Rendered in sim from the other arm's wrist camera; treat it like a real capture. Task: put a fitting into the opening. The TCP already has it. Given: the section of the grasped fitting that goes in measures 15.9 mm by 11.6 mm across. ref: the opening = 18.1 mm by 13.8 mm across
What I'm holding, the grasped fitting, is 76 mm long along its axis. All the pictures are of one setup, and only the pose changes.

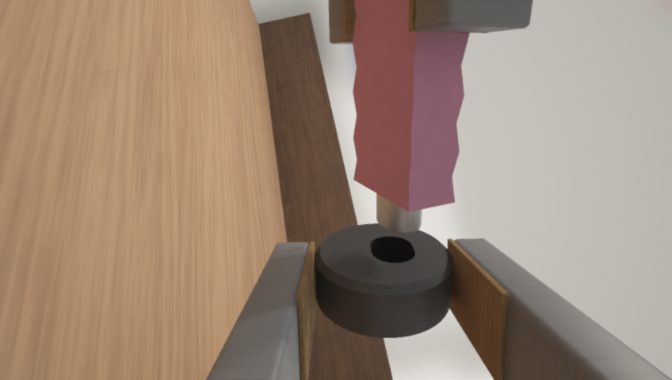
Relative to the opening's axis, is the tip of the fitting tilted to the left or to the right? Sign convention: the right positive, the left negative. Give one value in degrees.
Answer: 0

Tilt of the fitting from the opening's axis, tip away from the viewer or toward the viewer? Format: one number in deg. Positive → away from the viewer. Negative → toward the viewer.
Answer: 0

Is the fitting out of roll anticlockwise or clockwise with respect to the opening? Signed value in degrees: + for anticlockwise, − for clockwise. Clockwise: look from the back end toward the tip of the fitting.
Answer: 24

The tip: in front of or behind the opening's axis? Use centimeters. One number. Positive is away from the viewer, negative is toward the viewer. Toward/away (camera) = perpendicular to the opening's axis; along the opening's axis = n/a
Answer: 0.05

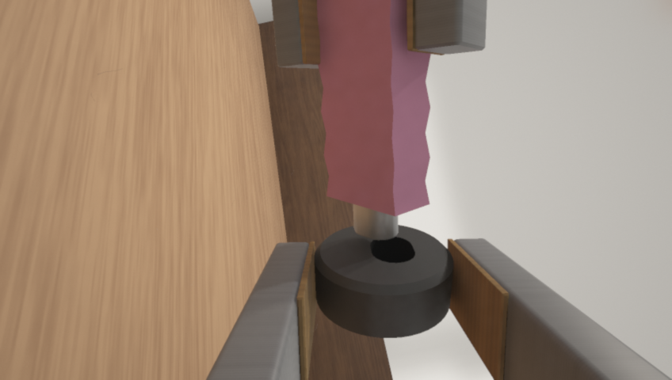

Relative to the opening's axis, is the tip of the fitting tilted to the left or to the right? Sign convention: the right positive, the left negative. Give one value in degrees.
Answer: 3

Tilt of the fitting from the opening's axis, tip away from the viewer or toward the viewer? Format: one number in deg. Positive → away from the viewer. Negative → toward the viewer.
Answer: -4

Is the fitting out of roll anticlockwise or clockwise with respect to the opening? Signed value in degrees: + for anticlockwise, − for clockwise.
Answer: 38

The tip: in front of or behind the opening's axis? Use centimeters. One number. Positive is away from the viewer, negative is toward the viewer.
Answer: 0.43

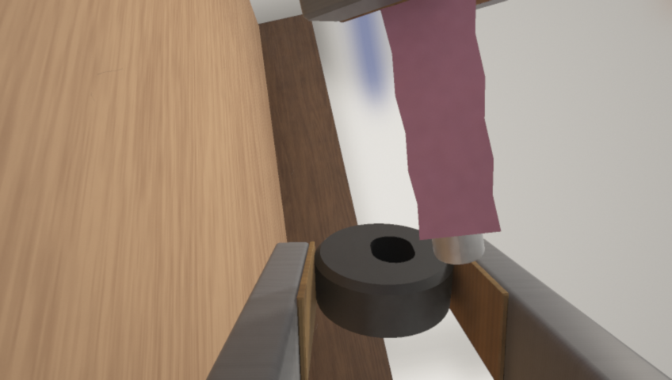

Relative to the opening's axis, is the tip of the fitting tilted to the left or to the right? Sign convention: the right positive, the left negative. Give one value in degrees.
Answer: 11

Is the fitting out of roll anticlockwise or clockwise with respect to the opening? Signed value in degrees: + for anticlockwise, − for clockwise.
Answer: -12

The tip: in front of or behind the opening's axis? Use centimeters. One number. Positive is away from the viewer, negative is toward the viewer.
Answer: -2.21

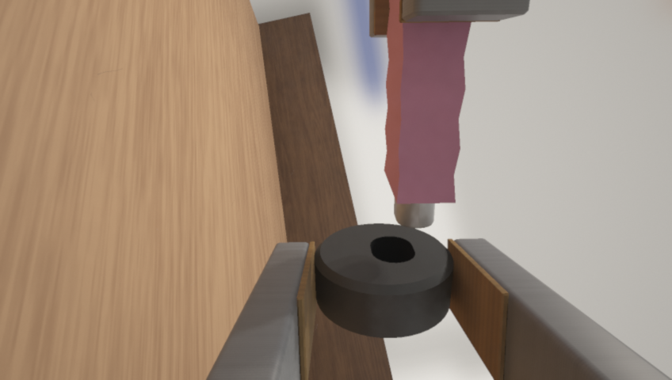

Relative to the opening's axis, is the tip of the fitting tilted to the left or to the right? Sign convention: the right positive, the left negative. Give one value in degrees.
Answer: 0

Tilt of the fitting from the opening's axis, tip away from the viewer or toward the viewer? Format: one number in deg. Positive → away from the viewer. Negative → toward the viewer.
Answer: 0

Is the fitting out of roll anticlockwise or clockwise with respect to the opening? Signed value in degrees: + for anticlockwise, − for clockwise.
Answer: -1

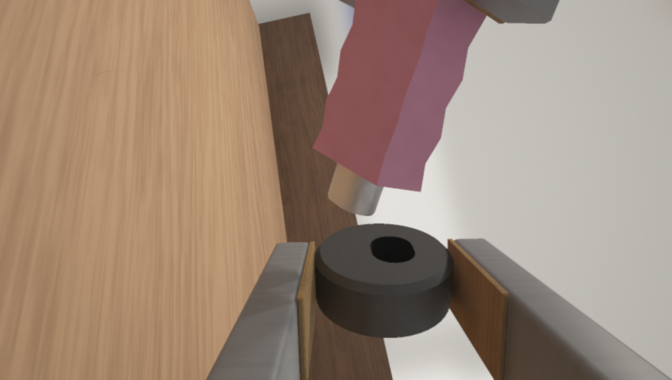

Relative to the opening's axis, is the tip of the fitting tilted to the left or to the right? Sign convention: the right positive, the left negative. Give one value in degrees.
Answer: -18

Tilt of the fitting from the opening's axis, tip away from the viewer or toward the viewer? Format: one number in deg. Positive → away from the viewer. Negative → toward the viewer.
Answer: -6

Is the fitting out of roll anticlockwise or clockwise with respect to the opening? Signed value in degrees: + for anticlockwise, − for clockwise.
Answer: 32

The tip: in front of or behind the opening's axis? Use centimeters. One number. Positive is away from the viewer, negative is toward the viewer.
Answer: -0.97

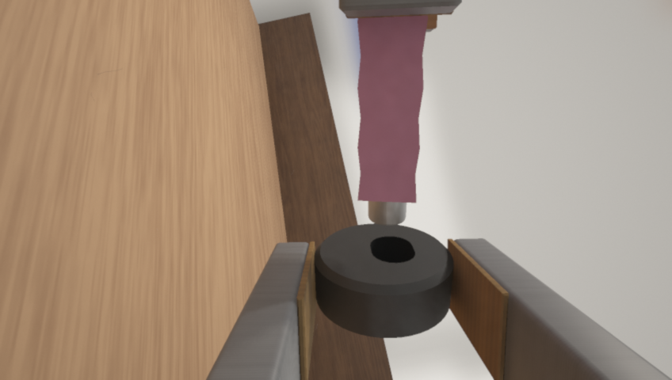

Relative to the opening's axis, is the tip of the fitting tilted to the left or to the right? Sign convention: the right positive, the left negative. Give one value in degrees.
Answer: 0

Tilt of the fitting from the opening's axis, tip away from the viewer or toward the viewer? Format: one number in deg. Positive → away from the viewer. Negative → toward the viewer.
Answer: 2

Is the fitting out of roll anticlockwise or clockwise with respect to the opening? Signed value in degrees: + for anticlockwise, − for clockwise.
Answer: -9

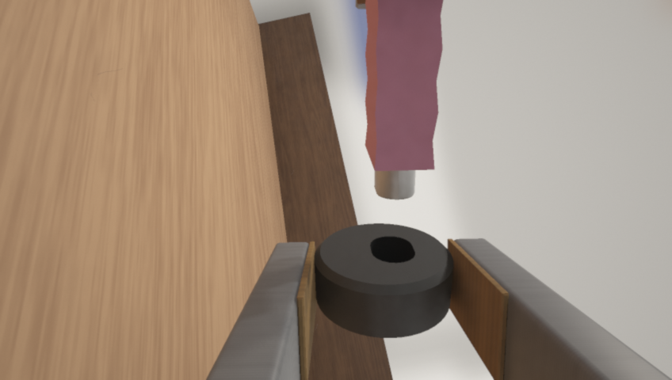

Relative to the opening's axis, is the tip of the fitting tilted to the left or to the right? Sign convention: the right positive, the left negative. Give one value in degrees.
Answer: 0

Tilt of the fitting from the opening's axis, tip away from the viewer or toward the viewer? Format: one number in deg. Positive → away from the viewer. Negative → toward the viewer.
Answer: 0

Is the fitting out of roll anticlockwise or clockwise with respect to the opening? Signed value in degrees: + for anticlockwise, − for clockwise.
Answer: 0

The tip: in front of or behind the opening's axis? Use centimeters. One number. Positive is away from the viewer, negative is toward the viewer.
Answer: 0.00

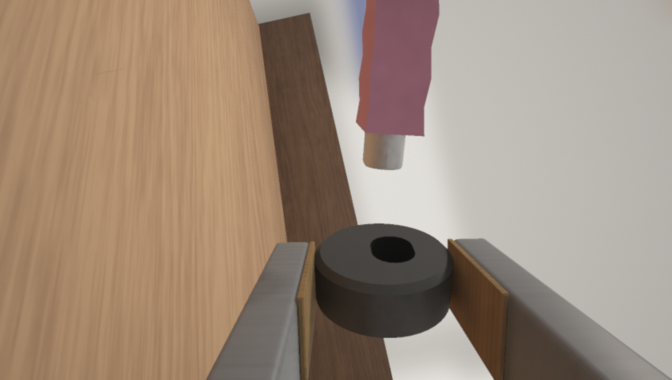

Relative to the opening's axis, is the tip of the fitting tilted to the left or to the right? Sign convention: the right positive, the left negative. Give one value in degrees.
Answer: -4

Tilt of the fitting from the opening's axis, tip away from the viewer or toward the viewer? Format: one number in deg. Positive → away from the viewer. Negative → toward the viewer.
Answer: -4

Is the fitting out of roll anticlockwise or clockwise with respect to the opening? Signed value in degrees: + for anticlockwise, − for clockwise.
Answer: 1

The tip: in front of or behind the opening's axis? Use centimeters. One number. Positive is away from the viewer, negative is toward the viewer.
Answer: 0.23
